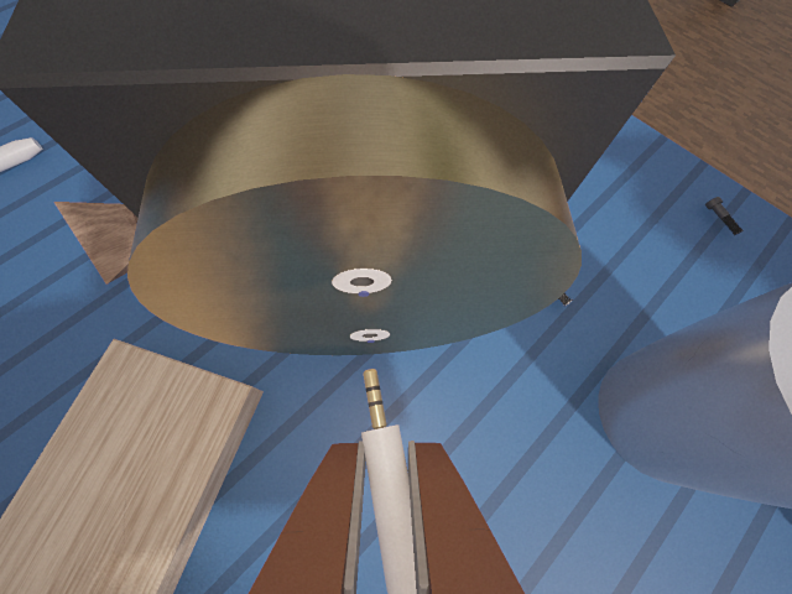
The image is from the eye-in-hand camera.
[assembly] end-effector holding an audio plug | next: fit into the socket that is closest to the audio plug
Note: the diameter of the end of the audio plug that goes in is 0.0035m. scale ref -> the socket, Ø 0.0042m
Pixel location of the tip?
[369, 370]
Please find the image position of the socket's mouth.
[369, 335]
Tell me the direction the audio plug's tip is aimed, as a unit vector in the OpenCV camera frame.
[-0.20, -0.92, 0.32]
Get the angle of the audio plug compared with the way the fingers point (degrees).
52°
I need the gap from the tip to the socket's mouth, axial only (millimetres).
8.9 mm
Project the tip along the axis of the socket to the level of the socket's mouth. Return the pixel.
[368, 335]
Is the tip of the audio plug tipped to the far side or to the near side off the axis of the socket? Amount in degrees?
Near side, 2°
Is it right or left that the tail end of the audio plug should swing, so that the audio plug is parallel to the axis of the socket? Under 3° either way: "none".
Left
